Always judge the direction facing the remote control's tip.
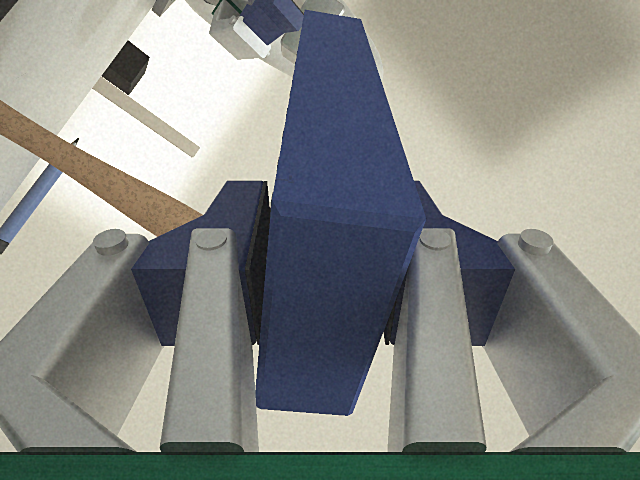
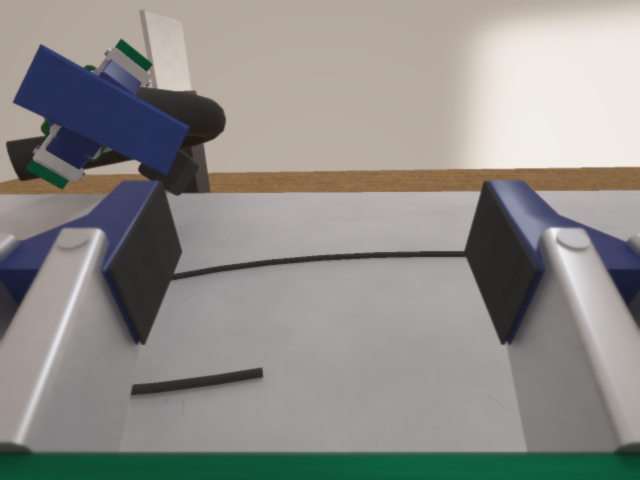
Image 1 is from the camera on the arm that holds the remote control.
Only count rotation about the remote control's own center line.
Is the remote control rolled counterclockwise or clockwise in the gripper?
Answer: counterclockwise

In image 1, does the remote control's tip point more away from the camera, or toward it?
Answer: away
